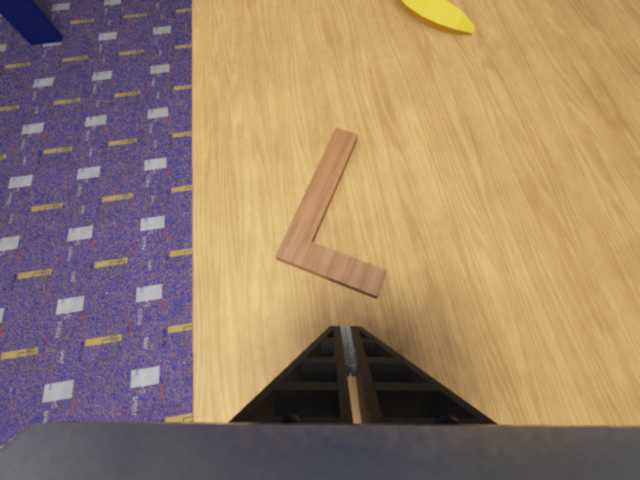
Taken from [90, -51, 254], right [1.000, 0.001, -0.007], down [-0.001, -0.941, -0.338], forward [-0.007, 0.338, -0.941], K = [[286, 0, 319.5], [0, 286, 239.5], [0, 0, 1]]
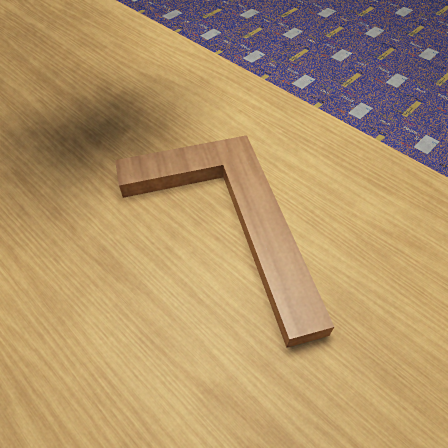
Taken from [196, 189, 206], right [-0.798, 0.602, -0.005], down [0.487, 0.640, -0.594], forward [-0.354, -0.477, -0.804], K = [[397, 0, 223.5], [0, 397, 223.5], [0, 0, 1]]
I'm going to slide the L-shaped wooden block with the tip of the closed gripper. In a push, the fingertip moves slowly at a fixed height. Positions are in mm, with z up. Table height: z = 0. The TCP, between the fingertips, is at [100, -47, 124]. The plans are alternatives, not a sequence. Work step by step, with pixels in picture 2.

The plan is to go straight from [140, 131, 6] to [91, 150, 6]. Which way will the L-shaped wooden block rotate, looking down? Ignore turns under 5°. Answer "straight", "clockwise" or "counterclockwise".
Center of mass: [231, 205]
Path: [244, 326] to [336, 302]
Looking along the push, its line passes 81 mm right of the center of mass.
Pushing on the right turns it counterclockwise.
Answer: counterclockwise

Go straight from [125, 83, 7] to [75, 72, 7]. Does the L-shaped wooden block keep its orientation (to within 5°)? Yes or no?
Center of mass: [231, 205]
Path: [214, 250] to [265, 200]
Looking along the push, its line passes 15 mm right of the center of mass.
Pushing on the right turns it counterclockwise.
Answer: No
